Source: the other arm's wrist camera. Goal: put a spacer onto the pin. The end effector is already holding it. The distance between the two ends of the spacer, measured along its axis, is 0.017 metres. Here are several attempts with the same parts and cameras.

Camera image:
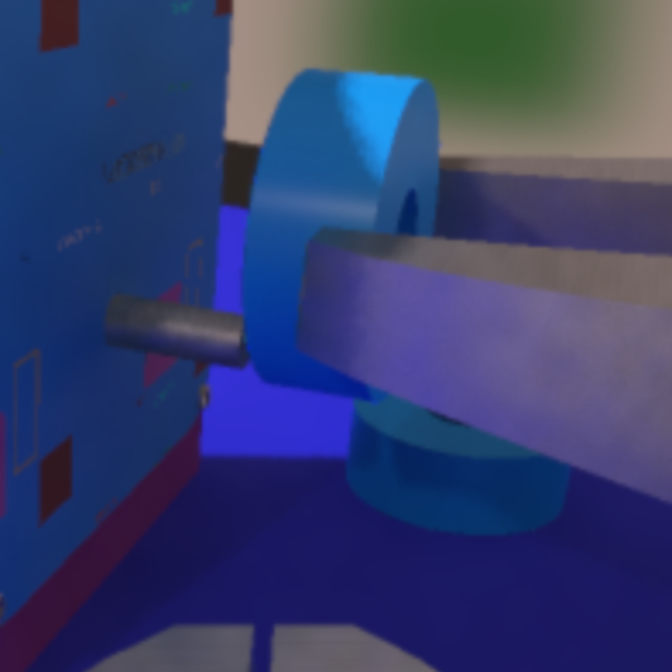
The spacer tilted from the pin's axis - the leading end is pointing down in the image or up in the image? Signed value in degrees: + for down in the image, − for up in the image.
+1

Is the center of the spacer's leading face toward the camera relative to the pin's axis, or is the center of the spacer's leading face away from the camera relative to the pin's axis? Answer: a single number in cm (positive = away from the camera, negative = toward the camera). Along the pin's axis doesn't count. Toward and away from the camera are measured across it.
-0.30

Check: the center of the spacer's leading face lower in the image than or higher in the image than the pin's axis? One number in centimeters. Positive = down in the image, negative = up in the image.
-1.83

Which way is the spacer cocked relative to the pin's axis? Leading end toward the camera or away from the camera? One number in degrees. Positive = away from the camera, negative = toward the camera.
+2

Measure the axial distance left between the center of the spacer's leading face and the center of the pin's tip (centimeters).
0.52

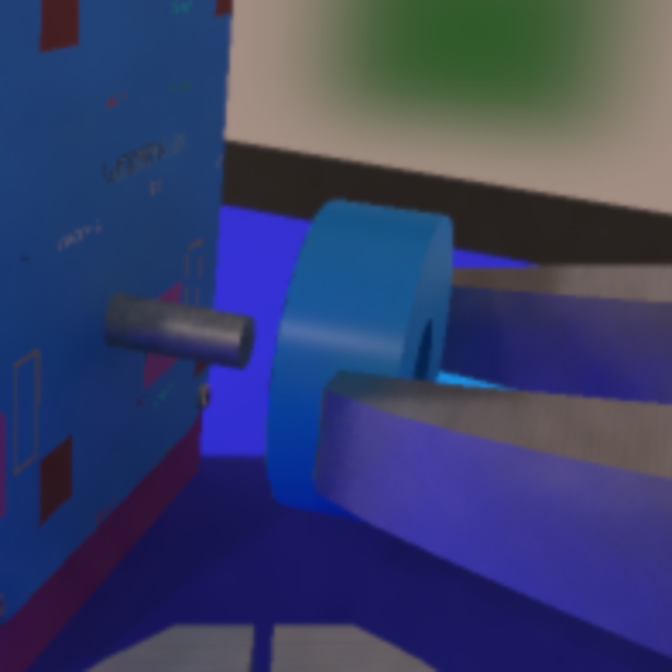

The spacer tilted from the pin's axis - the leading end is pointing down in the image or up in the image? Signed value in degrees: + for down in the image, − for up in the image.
0

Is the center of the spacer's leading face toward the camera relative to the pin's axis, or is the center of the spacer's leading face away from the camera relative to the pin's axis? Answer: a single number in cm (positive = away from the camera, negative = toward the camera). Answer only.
0.00

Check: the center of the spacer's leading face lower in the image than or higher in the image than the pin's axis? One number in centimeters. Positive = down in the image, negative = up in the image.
0.00

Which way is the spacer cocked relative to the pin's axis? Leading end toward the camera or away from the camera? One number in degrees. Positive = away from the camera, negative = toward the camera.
0

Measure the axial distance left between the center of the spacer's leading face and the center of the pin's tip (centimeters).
1.04
